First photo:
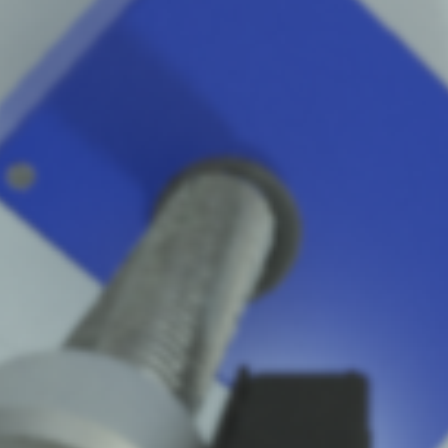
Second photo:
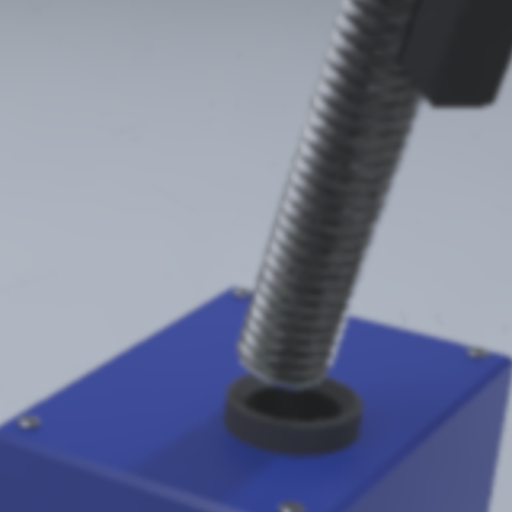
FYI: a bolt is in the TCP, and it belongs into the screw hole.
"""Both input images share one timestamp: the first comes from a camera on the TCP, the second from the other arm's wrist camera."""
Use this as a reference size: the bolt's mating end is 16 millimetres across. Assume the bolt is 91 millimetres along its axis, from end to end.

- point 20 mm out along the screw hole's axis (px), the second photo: (306, 287)
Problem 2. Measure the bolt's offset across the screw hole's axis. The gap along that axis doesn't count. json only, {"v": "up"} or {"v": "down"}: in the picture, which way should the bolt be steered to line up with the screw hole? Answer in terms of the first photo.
{"v": "down"}
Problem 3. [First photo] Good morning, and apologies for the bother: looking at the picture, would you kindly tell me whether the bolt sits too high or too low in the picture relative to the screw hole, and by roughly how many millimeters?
Too high, by 3.6 mm
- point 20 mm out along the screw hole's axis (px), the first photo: (248, 267)
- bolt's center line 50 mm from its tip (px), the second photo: (366, 103)
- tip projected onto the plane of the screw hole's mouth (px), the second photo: (277, 402)
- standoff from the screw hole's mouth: 7.8 mm
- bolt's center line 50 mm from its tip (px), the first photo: (145, 355)
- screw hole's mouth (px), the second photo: (294, 395)
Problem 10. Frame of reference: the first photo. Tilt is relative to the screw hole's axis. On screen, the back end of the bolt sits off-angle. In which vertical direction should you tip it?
Up
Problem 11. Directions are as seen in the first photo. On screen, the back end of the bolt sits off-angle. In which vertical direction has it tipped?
Down
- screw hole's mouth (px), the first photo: (229, 235)
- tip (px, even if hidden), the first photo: (220, 223)
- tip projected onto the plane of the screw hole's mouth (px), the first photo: (214, 212)
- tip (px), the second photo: (281, 360)
